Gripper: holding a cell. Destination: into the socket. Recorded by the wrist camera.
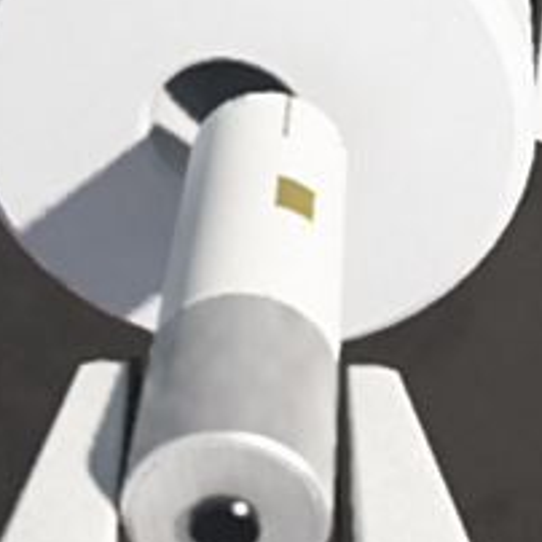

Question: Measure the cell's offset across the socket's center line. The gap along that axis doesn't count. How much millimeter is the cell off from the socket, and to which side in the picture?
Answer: 4.6 mm to the right
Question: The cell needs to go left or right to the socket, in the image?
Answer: Left
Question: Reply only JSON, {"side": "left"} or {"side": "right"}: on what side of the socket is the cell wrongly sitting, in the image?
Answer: {"side": "right"}
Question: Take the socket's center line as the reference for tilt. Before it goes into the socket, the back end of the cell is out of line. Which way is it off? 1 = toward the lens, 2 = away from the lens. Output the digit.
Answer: 1
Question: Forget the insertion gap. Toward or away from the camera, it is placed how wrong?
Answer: Too much toward the camera
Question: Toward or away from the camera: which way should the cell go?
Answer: Away from the camera
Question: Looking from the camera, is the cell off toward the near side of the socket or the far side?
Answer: Near side
